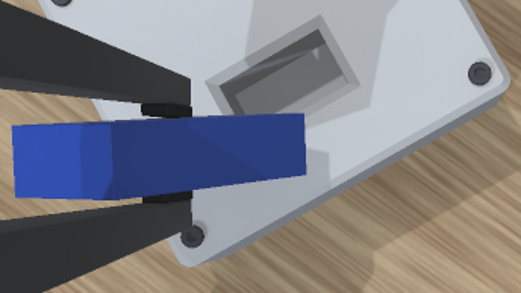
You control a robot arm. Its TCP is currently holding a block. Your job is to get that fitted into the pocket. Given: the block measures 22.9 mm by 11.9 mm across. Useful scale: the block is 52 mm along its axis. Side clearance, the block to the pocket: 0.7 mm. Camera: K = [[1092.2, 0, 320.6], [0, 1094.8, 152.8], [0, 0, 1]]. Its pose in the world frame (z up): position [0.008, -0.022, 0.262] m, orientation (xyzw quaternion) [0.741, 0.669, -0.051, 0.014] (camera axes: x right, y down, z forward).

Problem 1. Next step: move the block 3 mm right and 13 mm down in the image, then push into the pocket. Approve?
No. That move goes the wrong way. Swing the block's rear end 29° right and 6° up in the image, pivoting on its tip. Twist it 29° counterclockwise, as seen from its rear end. Move the block 3 mm right and 13 mm up in the image. Then guide it straight in.
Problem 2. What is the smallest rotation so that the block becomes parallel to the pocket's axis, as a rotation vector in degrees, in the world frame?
[-30, -3, 0]
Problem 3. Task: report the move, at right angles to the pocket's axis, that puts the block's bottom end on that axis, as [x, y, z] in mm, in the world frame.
[-12.9, 4.5, 0.0]
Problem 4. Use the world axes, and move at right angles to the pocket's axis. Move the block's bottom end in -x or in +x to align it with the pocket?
-x
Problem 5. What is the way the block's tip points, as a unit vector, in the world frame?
[-0.05, 0.49, -0.87]
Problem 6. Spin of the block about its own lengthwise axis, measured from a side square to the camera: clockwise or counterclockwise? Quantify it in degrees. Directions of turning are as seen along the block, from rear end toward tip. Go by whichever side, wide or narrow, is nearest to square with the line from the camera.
4° clockwise
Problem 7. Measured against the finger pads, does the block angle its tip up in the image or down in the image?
Up
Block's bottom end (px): (259, 144)
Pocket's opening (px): (282, 83)
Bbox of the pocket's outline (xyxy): [216, 27, 348, 140]
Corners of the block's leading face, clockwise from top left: (213, 115), (305, 112), (307, 174), (216, 174)
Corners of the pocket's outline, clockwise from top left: (216, 84), (317, 27), (348, 82), (247, 140)
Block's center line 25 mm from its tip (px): (173, 151)
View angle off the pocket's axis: 10°
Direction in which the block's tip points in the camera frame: [0.57, -0.06, 0.82]
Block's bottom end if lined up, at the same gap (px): (275, 77)
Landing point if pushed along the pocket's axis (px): (267, 147)
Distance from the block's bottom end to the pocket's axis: 14 mm
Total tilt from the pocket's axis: 30°
